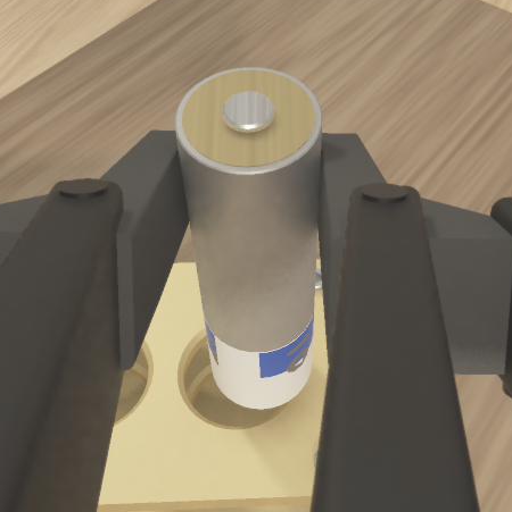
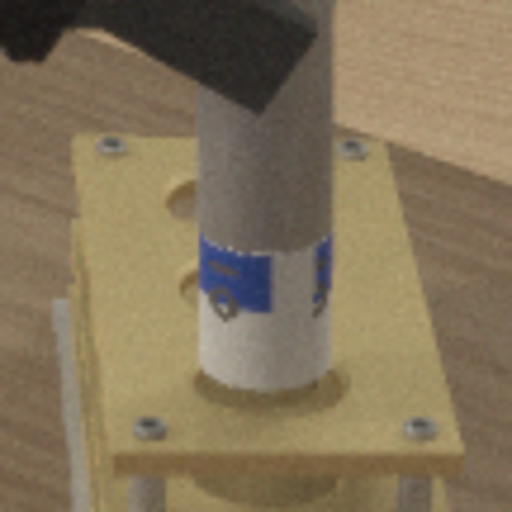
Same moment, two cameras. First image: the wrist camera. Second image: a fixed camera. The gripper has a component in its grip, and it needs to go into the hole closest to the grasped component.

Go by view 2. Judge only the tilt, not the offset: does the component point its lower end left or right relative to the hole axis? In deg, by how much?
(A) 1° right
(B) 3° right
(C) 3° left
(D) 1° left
B
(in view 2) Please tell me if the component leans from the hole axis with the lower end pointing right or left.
Right
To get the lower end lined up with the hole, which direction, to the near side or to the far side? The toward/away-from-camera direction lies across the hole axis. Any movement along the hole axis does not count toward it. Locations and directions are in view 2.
Far side
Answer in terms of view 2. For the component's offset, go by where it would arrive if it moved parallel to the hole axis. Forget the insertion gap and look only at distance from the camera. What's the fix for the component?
Move it away from the camera.
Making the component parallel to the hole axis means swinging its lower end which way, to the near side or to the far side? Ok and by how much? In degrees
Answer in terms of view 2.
0°
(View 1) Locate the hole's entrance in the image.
(238, 369)
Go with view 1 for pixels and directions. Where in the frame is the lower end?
(262, 360)
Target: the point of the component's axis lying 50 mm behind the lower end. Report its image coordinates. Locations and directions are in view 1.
(252, 190)
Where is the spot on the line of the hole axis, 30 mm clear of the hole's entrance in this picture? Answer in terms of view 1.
(232, 276)
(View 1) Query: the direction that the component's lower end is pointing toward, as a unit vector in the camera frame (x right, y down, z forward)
[-0.02, 0.70, 0.71]
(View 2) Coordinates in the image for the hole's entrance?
(269, 377)
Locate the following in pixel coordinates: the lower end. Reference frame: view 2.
(265, 360)
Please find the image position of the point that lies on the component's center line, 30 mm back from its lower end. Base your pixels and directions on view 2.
(265, 163)
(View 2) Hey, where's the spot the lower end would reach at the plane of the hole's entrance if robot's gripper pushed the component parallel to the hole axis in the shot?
(264, 393)
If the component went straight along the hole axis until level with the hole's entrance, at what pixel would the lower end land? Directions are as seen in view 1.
(262, 374)
